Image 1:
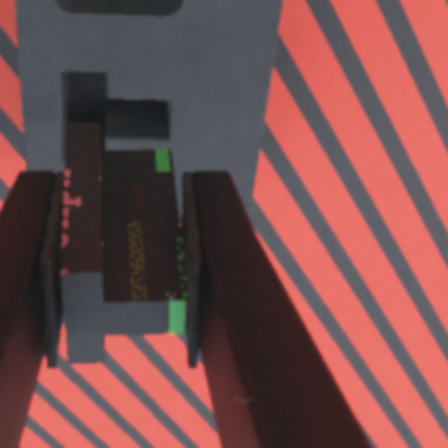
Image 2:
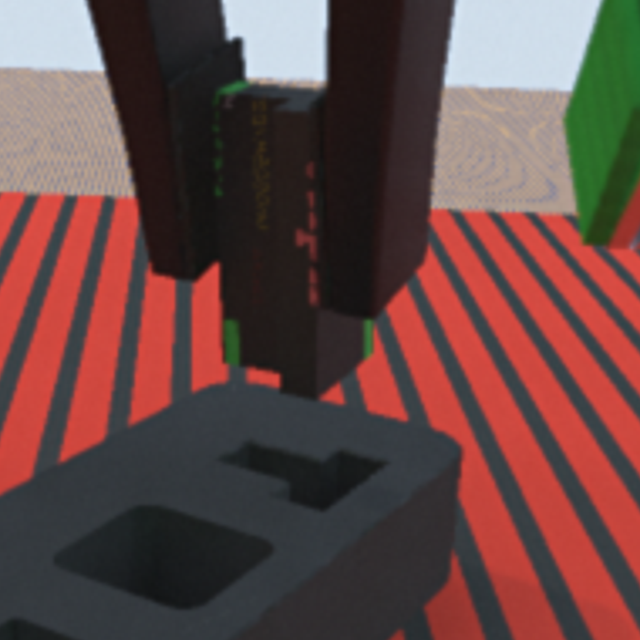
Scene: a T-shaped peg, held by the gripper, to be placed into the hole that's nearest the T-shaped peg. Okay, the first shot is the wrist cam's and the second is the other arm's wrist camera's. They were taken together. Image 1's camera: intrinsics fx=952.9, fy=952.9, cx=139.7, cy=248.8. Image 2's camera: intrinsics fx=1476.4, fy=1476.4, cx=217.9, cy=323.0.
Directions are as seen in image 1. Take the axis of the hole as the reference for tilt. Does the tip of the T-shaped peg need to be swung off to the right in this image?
Yes.

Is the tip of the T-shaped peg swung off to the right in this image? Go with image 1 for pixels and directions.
No.

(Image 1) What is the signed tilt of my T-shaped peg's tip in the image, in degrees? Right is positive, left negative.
-2°

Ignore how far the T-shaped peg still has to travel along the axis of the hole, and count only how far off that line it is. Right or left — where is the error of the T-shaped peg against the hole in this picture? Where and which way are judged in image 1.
Right

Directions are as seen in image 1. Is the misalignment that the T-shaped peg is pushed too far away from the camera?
No

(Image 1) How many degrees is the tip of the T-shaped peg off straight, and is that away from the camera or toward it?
5°, away from the camera

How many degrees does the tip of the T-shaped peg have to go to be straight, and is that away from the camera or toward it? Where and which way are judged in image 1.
5°, toward the camera

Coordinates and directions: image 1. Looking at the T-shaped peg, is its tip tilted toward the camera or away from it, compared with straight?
away
